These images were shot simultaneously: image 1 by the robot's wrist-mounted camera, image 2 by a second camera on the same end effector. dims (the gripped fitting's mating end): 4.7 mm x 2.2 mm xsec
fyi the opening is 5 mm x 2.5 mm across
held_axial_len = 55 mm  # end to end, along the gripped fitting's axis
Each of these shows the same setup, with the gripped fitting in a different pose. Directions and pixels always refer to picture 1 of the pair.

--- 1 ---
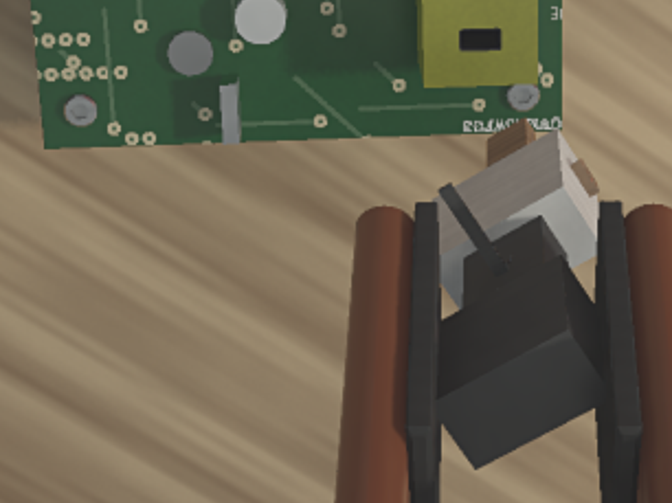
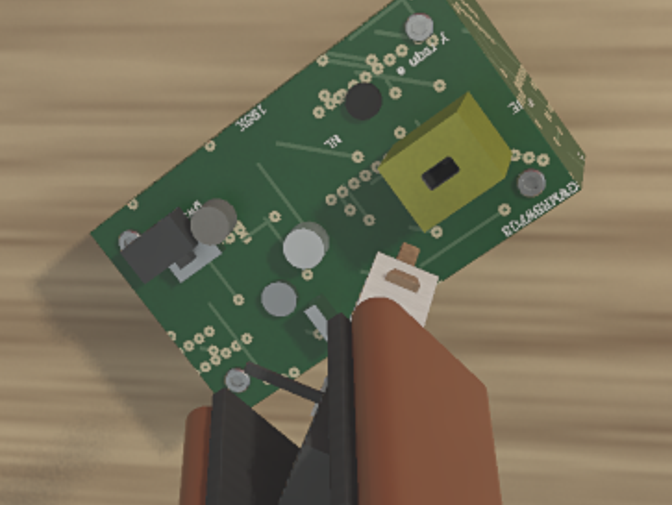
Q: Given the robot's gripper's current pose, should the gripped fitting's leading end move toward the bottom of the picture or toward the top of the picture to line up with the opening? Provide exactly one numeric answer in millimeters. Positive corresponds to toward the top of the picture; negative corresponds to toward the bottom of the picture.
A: 1.1
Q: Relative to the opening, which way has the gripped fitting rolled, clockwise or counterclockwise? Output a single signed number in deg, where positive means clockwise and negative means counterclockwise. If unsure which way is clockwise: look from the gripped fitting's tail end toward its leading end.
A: -31
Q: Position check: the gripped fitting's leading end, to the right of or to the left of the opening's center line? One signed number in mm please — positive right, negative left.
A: -0.1
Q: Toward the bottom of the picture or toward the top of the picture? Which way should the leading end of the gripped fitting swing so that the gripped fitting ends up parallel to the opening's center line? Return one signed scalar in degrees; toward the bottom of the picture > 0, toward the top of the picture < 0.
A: 6
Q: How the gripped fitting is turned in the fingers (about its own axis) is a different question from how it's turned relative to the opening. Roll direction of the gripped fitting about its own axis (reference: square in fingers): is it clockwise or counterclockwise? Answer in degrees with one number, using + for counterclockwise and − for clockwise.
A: 31

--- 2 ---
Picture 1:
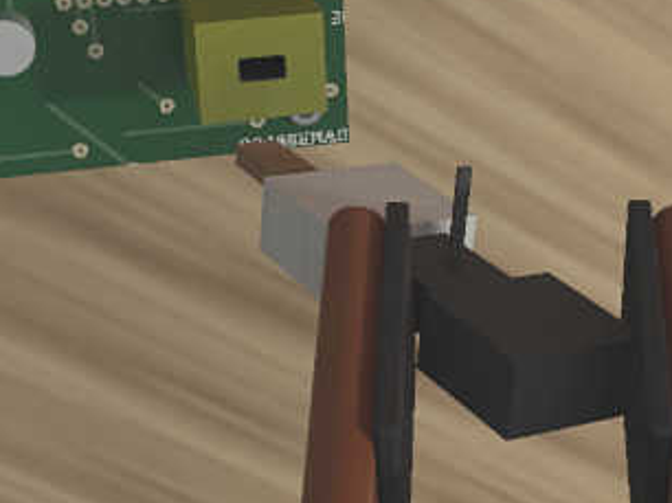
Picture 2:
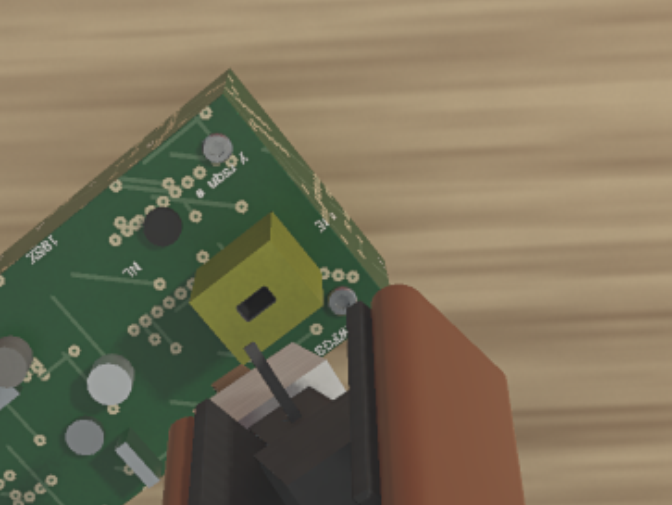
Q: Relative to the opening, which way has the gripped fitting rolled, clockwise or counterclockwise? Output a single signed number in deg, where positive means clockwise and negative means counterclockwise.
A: 7
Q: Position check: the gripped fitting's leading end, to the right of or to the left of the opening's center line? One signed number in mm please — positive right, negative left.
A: -4.0
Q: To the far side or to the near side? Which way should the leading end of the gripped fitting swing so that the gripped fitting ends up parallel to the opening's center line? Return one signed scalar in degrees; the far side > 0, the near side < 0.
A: 6
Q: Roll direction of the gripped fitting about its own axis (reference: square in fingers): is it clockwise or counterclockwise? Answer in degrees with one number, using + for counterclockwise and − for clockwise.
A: -8

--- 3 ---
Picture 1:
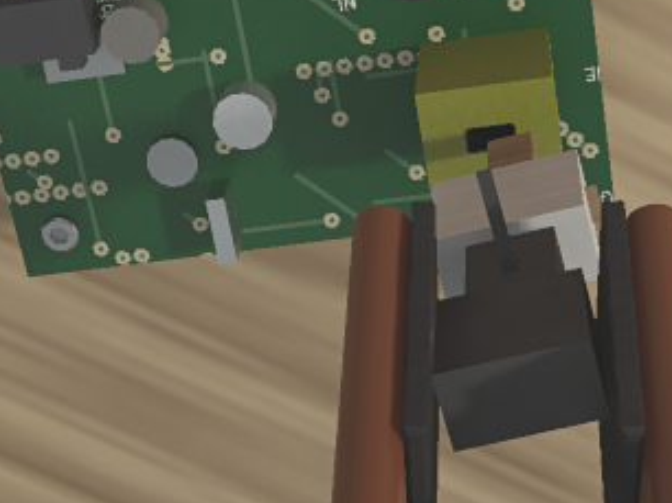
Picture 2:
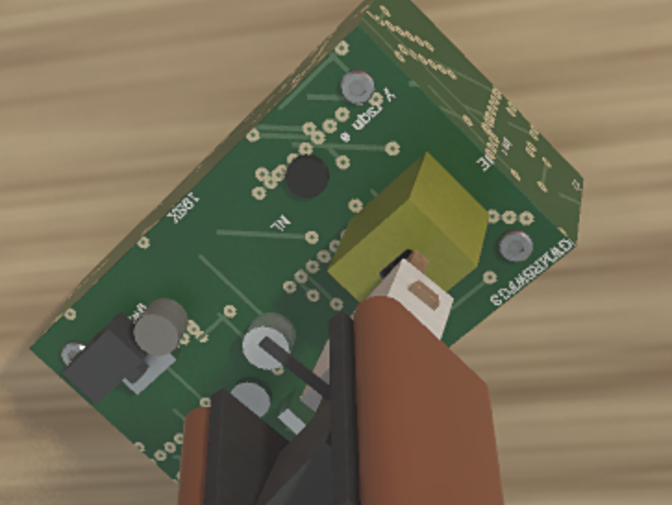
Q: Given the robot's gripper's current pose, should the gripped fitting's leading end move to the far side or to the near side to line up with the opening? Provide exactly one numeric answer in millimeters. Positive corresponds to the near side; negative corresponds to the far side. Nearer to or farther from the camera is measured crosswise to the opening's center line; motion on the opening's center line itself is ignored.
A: -0.2
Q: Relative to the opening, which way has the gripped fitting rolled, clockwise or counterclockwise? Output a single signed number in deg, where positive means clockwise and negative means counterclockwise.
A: -7
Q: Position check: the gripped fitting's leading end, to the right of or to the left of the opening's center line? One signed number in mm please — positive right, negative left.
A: 2.2
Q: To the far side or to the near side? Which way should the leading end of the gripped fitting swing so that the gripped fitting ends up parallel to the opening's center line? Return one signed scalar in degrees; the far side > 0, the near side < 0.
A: -2
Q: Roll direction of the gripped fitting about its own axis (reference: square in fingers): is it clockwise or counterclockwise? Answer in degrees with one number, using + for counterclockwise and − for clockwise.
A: 14

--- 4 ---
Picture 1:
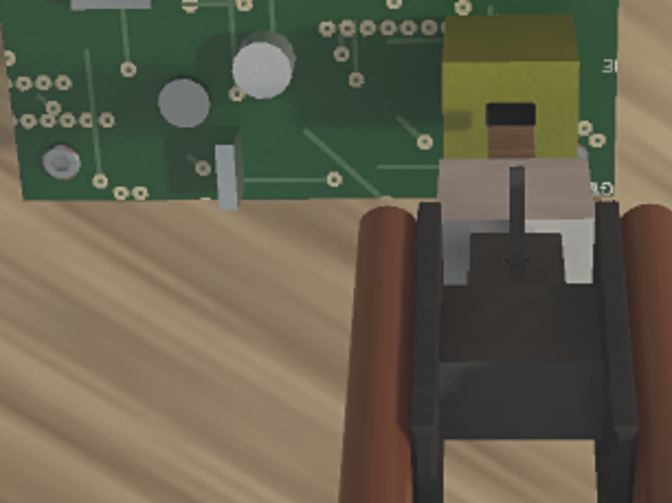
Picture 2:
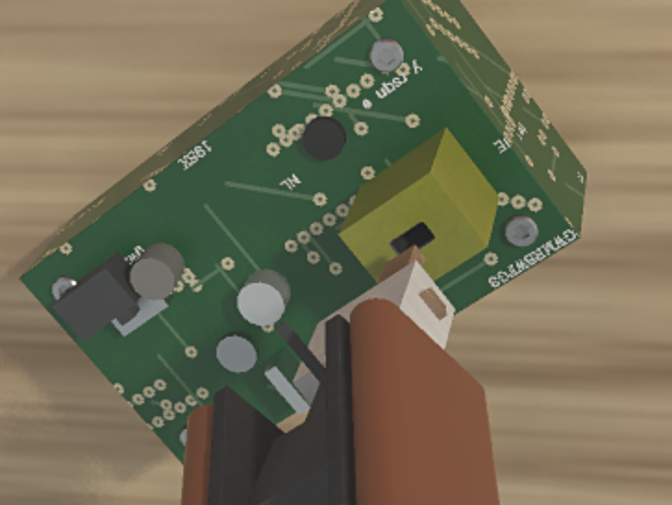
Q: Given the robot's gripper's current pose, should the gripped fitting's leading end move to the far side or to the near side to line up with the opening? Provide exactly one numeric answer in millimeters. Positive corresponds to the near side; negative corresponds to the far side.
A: 0.0
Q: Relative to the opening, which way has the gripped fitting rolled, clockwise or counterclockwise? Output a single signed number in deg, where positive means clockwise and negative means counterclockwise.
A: 0
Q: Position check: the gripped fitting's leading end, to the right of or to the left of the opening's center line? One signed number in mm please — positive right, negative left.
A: 0.0
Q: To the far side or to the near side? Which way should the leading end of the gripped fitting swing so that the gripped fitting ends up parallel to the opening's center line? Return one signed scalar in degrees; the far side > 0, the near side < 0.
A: 0
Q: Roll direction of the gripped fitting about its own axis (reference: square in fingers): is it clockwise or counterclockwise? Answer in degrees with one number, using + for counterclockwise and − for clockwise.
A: 0

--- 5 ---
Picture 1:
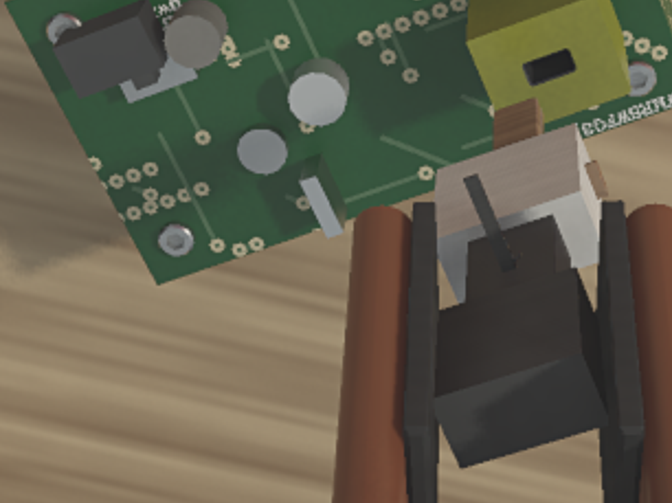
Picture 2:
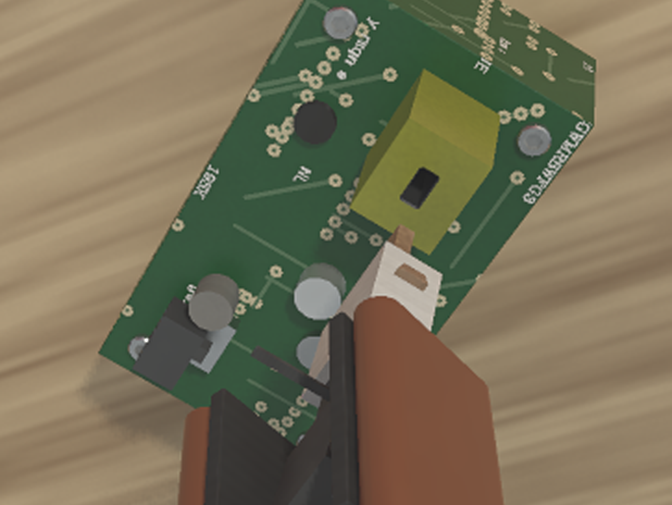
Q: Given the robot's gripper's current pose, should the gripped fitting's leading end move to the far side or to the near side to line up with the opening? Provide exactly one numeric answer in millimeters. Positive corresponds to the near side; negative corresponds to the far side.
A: 1.4
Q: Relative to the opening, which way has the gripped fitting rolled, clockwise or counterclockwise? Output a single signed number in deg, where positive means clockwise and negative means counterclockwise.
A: 0
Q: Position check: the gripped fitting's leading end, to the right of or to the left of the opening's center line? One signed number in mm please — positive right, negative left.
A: -3.3
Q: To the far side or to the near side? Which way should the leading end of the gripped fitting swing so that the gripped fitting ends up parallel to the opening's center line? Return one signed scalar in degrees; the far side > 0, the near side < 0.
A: 0
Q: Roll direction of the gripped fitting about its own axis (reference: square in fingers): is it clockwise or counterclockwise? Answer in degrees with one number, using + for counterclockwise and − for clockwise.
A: 20
